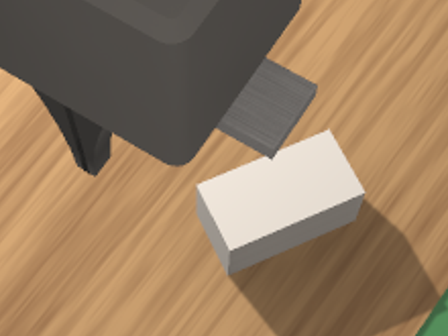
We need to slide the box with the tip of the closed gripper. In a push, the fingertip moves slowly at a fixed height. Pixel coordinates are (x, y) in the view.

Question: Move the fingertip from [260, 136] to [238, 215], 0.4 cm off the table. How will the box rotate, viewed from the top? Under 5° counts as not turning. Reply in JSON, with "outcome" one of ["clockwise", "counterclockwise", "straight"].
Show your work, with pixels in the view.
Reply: In the view, it goes mostly down.
The center of mass is at [278, 203]. Projected to the push's height, it's at [276, 213].
The push's line passes left of the center of mass.
Pushing down, left of the center of mass, turns it counterclockwise.
Answer: {"outcome": "counterclockwise"}
